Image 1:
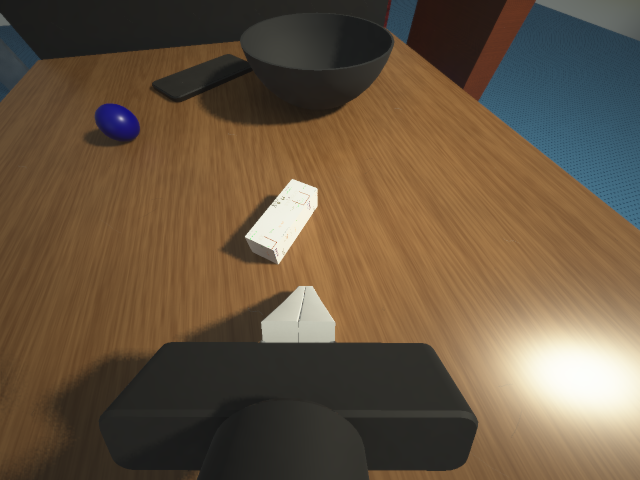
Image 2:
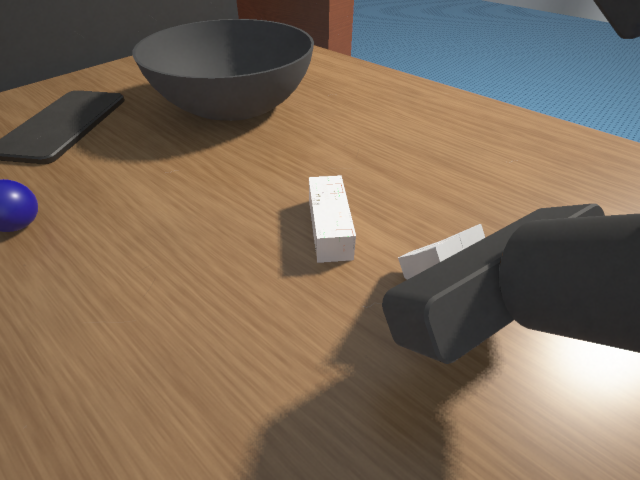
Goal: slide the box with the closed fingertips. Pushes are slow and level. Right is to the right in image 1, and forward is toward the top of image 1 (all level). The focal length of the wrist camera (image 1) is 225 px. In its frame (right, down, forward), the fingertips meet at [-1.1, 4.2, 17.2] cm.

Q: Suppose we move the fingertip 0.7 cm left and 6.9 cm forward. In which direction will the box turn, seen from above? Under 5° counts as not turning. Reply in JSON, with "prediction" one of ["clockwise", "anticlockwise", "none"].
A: {"prediction": "anticlockwise"}
